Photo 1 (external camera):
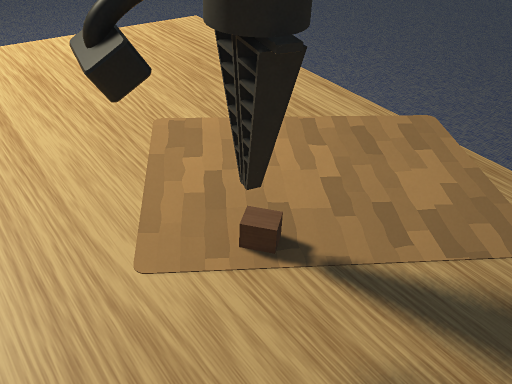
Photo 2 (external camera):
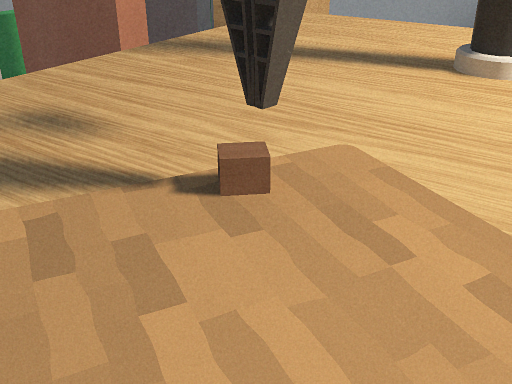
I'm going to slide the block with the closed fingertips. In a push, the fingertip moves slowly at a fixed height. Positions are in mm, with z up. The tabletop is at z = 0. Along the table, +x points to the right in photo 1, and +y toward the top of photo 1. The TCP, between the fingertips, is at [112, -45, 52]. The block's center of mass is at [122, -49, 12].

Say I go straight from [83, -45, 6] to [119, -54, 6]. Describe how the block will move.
It slides, and turns counterclockwise by about 40° (seen from above).
